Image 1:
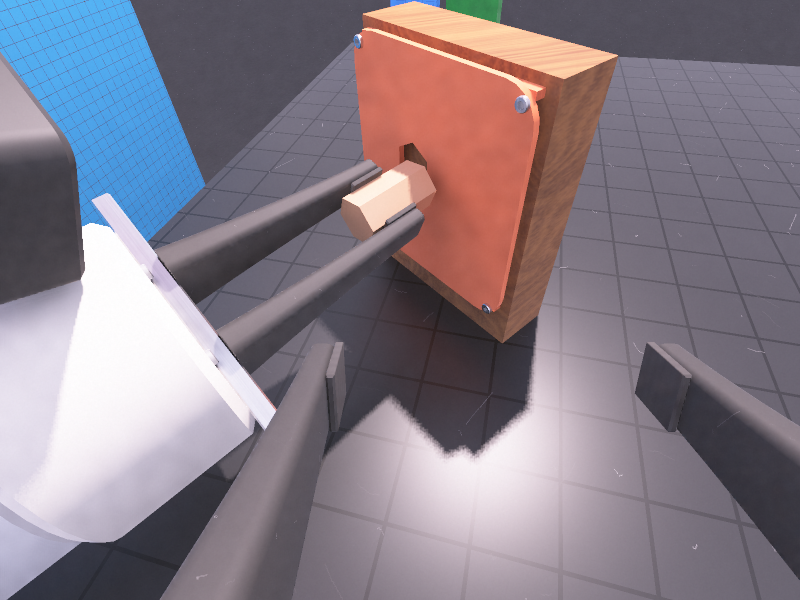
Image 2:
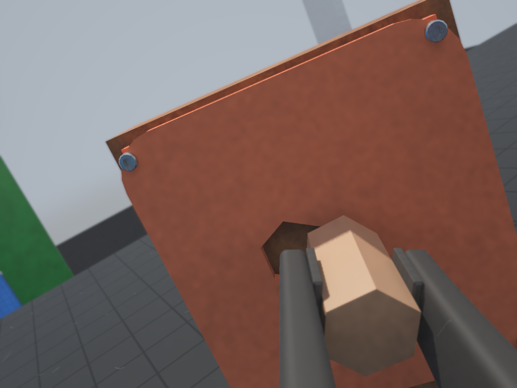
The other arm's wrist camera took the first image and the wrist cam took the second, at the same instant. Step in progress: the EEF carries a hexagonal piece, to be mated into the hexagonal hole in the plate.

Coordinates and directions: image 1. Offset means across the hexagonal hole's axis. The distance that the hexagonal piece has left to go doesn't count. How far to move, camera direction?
9.7 mm away from the camera.
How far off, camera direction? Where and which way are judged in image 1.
9.7 mm too close to the camera.
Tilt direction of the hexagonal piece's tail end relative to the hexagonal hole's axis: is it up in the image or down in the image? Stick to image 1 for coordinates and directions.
Down
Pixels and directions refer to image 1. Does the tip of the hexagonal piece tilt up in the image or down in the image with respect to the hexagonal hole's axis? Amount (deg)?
Up, 5°
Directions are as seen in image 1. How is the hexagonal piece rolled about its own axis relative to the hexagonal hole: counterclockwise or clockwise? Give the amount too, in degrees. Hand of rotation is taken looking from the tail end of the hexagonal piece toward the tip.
Clockwise, 23°
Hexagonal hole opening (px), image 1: [412, 165]
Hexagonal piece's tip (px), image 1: [418, 183]
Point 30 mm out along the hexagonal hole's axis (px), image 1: [358, 190]
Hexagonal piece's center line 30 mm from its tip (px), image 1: [364, 217]
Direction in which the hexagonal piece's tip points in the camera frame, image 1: [0.73, -0.55, 0.41]
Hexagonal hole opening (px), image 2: [297, 253]
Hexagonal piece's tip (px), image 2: [340, 251]
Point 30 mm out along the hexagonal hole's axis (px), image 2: [297, 312]
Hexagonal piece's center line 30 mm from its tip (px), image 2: [366, 321]
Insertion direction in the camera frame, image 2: [0.08, -0.33, 0.94]
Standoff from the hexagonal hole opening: 7.6 mm
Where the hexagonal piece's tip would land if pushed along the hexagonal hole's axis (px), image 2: [338, 239]
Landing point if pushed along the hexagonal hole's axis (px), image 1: [431, 176]
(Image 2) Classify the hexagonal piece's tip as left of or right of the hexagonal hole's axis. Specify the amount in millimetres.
Right, 12.1 mm
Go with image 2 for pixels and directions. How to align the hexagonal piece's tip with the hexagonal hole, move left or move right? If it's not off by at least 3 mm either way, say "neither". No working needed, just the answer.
Left
